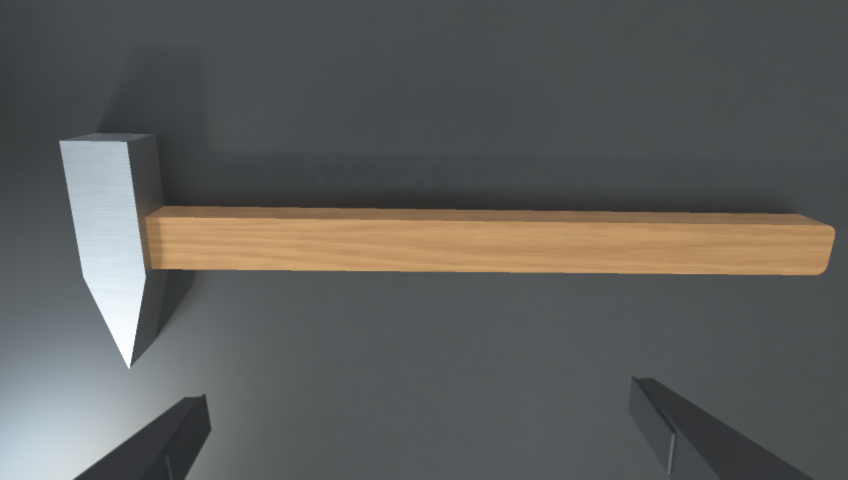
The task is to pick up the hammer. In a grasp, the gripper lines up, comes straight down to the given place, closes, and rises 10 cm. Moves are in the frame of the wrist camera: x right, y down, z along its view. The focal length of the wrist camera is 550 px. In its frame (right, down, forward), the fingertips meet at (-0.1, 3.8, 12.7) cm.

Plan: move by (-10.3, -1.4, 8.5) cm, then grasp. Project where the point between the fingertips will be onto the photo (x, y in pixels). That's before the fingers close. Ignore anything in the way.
(155, 301)

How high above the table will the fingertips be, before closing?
0.3 cm

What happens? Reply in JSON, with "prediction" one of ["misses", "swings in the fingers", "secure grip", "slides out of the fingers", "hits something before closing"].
{"prediction": "secure grip"}

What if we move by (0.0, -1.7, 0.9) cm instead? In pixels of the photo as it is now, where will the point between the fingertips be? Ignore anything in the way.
(420, 324)

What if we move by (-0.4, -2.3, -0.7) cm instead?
(402, 306)

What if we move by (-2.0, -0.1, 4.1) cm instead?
(356, 361)

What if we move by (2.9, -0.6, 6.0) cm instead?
(506, 333)

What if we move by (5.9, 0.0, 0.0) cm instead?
(678, 403)

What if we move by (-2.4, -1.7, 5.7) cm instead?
(349, 301)

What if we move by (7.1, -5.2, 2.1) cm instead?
(684, 184)

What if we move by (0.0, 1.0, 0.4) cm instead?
(420, 440)
